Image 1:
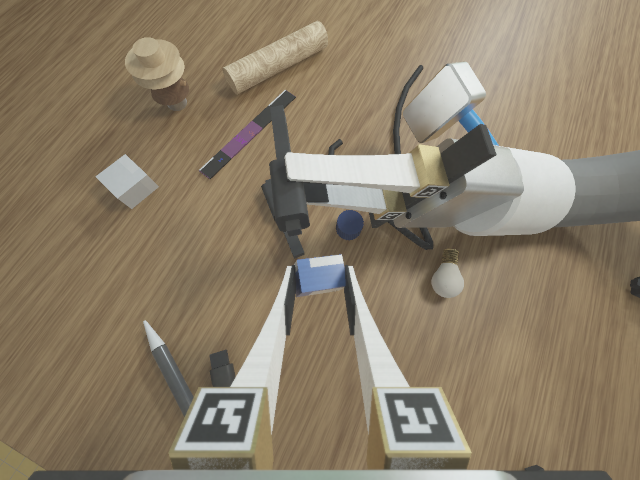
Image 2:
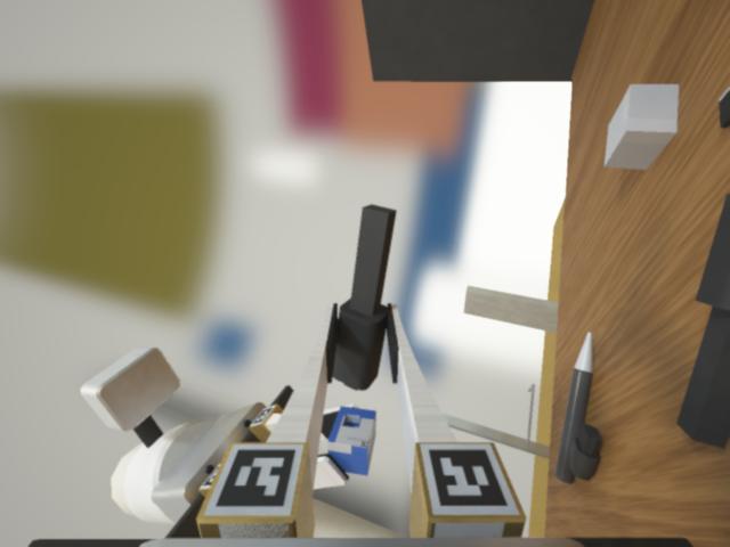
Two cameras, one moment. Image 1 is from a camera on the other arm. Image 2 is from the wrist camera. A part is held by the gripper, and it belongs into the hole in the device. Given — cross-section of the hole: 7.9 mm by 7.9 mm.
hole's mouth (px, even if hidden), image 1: (311, 261)
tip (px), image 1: (294, 232)
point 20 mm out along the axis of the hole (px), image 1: (305, 224)
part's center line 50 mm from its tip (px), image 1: (284, 156)
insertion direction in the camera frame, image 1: [0.17, 0.95, -0.26]
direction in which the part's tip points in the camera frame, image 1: [0.15, 0.91, -0.39]
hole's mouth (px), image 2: (352, 421)
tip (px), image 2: (353, 383)
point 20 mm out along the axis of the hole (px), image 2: (351, 385)
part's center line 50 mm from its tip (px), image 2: (367, 290)
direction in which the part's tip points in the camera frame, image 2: [-0.13, 0.91, 0.40]
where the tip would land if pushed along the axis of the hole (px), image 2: (353, 411)
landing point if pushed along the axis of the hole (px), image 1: (299, 262)

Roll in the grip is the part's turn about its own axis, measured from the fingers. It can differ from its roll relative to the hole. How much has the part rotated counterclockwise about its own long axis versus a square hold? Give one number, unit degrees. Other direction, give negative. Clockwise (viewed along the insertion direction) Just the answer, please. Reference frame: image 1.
-27

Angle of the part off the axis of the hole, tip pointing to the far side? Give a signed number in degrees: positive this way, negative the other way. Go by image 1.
-8

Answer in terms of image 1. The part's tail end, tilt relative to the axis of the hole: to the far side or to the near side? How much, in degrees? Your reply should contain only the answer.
far side, 8°

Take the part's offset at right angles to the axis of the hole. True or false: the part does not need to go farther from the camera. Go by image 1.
False

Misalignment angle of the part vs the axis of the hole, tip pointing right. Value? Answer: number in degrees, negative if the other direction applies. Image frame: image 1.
-1

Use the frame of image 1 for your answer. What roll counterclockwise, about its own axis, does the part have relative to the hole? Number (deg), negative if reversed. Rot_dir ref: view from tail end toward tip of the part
-16

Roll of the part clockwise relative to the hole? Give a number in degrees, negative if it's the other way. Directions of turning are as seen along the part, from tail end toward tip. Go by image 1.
16

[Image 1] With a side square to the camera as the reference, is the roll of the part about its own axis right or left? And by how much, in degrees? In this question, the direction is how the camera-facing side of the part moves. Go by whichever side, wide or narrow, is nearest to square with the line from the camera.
Unclear from this view: somewhere between 14° left and 20° right. A closer look or another angle would help.
